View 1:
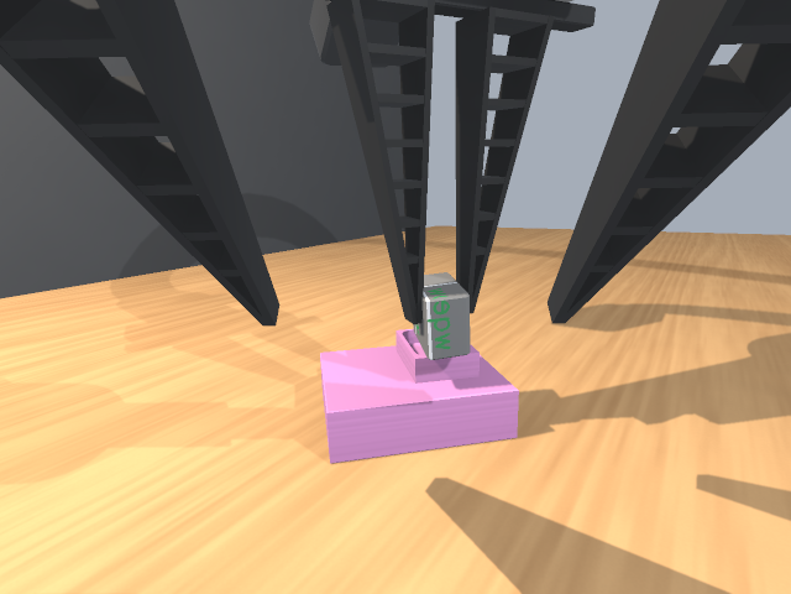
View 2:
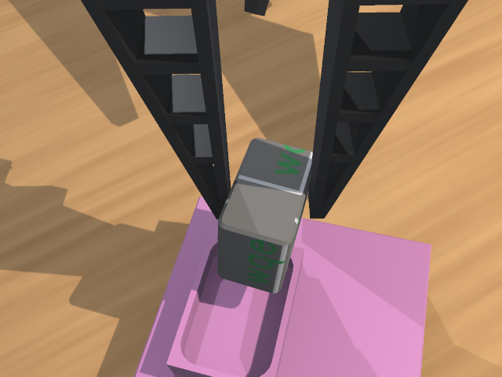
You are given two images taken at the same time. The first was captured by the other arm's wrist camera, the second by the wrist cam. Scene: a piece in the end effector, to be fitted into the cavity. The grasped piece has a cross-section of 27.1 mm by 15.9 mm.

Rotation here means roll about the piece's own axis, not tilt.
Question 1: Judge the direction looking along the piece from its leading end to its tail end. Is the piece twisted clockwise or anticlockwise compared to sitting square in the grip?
Anticlockwise

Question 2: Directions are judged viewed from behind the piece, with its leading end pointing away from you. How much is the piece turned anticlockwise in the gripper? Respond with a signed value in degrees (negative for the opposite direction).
-16

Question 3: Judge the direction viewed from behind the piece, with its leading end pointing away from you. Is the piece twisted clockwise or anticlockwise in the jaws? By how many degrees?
Clockwise, 16°

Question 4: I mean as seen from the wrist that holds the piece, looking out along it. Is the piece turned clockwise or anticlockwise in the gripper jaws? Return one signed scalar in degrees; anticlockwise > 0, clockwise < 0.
-16
